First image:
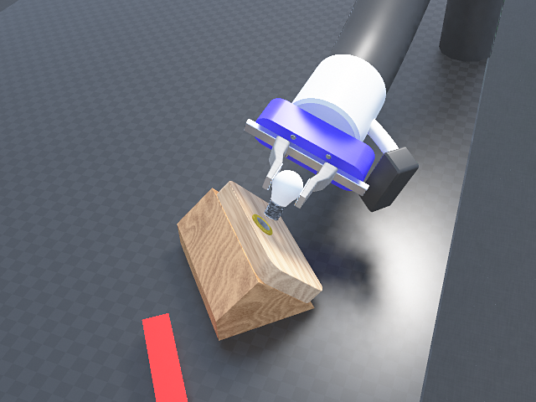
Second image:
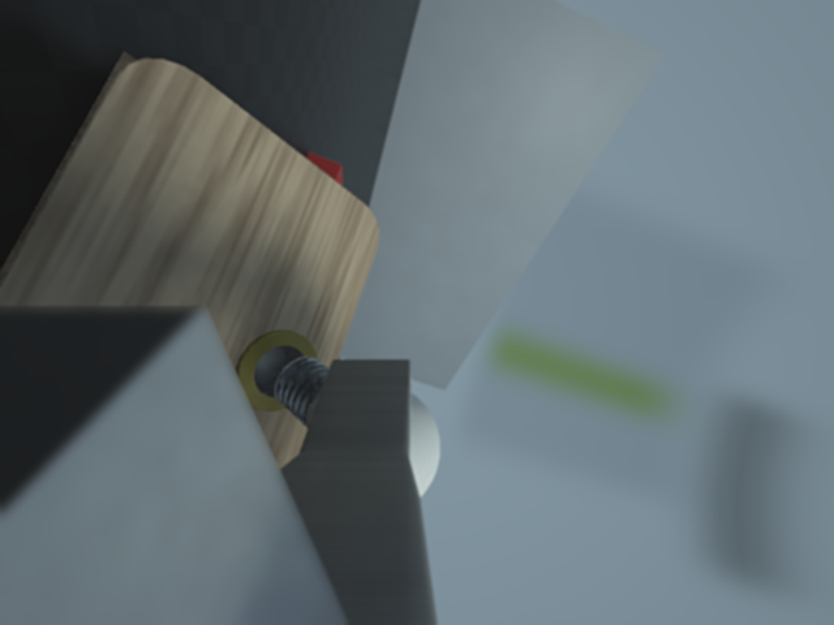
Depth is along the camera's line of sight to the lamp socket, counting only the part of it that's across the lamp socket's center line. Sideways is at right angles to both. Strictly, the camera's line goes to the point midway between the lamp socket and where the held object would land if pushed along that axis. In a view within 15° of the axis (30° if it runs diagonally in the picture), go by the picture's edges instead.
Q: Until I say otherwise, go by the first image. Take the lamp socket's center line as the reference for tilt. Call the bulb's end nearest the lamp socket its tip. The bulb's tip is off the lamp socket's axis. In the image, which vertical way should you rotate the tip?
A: Up

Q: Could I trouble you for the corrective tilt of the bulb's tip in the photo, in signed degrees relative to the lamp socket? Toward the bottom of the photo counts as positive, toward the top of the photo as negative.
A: -17°

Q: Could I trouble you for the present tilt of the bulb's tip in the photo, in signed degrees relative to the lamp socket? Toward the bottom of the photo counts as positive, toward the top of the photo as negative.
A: +17°
